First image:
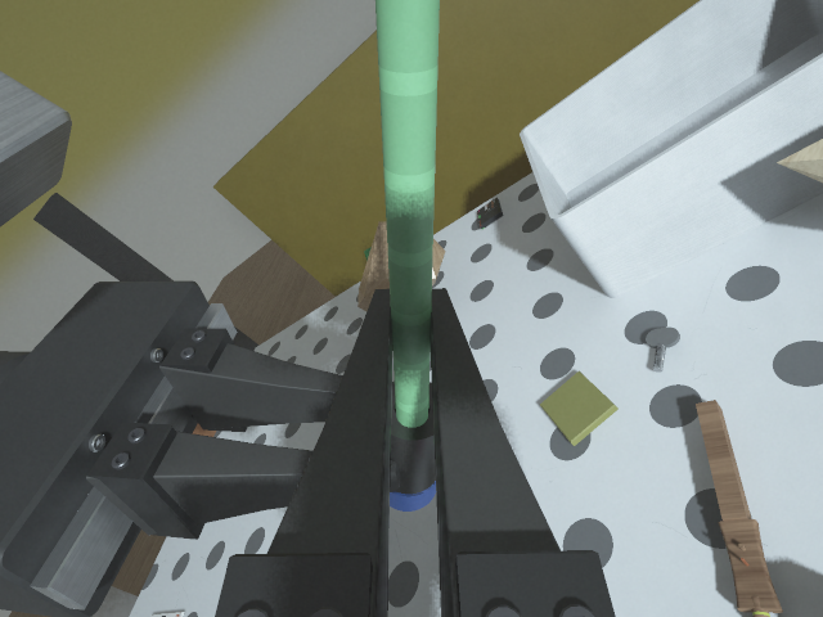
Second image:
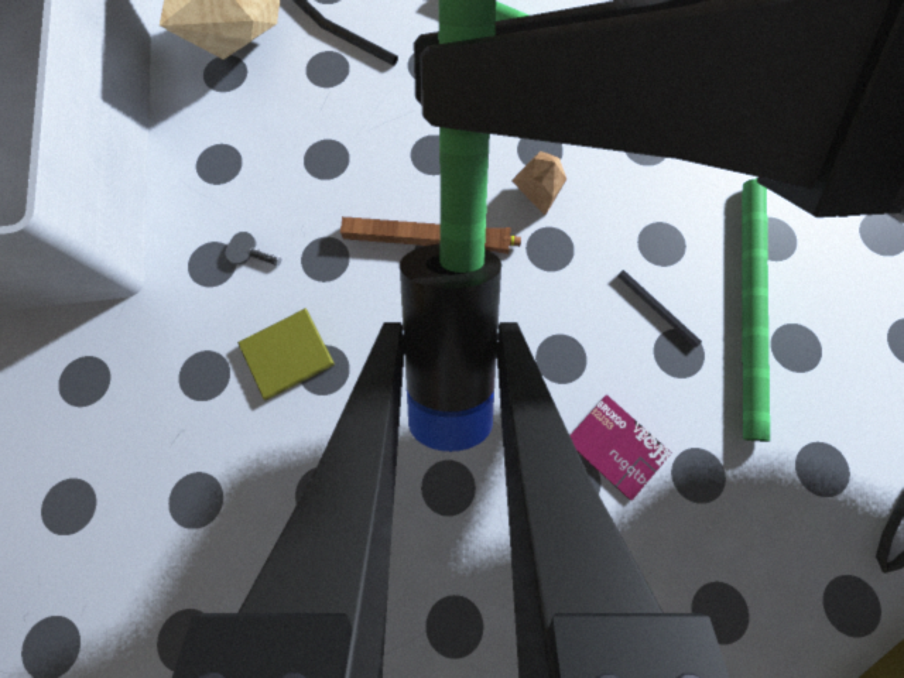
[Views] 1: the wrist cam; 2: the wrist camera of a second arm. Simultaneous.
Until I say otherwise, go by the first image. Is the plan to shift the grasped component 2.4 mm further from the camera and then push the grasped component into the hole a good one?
Not yet. Tilt the grasped component's tail end 3° to the right, pivoting on its tip. Then make that move, and slide it straight in.

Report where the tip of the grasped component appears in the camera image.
(412, 413)

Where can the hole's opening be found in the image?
(412, 407)

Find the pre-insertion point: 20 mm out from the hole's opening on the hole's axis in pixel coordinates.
(415, 361)

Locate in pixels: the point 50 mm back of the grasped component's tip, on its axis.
(410, 276)

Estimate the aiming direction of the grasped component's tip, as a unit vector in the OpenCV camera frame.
[0.01, 0.73, 0.68]

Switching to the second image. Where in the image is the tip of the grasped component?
(462, 261)

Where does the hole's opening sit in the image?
(450, 263)

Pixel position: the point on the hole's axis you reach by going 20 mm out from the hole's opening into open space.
(450, 166)

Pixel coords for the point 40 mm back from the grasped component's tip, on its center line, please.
(466, 43)

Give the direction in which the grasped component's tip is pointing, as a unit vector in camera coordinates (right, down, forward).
[-0.01, 0.81, 0.59]

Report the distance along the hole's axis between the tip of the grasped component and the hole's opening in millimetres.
0.4 mm

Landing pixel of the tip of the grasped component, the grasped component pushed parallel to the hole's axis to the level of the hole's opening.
(462, 263)

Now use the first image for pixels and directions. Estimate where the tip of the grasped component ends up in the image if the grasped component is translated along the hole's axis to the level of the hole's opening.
(412, 414)
